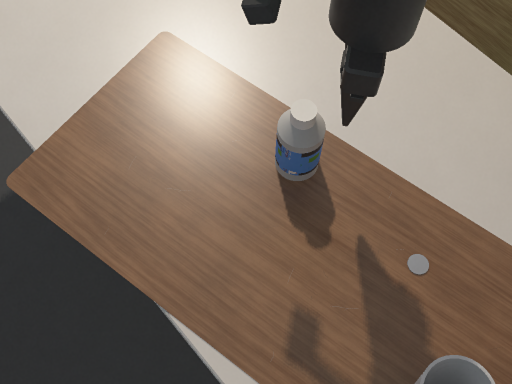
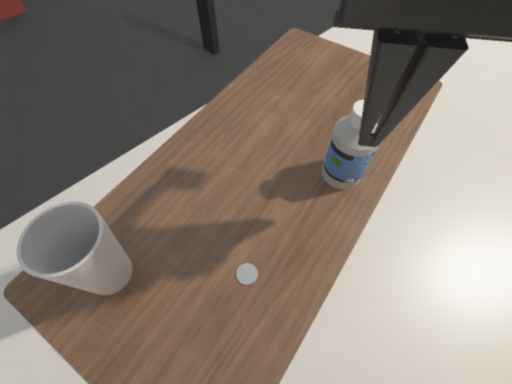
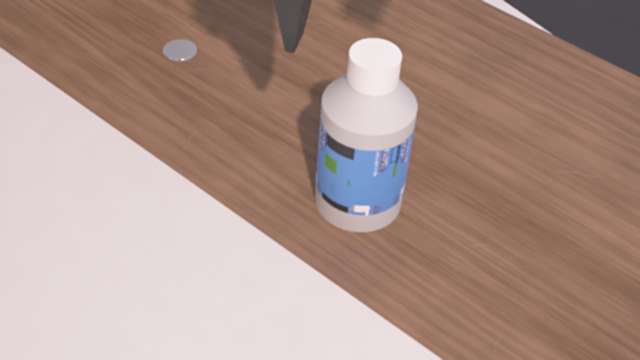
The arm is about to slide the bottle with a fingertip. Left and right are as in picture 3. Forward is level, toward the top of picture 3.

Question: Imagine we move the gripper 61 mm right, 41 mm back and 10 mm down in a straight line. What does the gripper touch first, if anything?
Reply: The bottle
